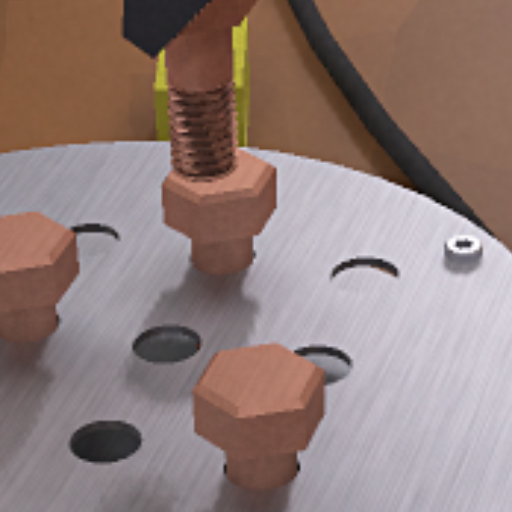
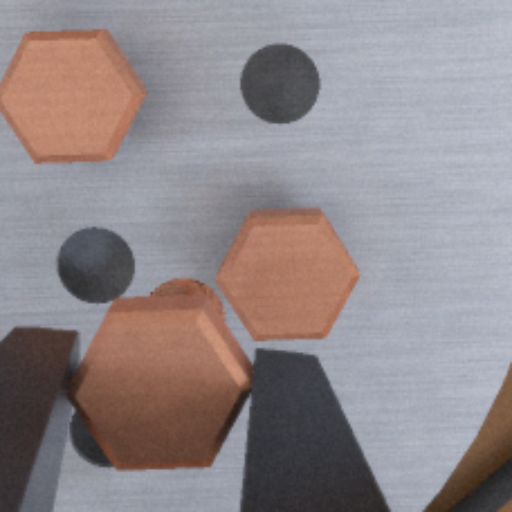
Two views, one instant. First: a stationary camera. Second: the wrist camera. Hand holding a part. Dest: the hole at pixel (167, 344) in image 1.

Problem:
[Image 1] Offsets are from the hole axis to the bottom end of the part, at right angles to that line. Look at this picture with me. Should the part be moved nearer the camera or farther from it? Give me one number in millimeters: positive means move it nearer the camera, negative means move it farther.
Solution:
+13.6 mm
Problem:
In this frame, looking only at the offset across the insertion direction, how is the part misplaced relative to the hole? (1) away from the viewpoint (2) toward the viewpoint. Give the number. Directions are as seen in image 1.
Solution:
1
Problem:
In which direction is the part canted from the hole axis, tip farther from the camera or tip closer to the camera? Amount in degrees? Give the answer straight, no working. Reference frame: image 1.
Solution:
Farther, 0.5°
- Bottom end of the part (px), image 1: (205, 166)
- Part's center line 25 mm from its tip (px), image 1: (198, 37)
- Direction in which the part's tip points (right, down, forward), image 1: [0.12, 0.77, 0.62]
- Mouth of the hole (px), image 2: (95, 265)
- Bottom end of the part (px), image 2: (184, 317)
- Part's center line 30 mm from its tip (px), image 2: (165, 371)
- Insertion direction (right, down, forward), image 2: [-0.03, -0.21, 0.98]
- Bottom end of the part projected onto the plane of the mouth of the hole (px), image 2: (195, 280)
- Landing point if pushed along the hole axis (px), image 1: (212, 300)
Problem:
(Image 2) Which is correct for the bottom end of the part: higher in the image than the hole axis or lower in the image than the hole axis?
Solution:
Lower
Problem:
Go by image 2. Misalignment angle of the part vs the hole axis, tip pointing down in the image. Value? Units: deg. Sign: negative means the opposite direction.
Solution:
-0.2
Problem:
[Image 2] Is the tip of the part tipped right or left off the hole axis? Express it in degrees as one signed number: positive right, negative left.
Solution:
0.5
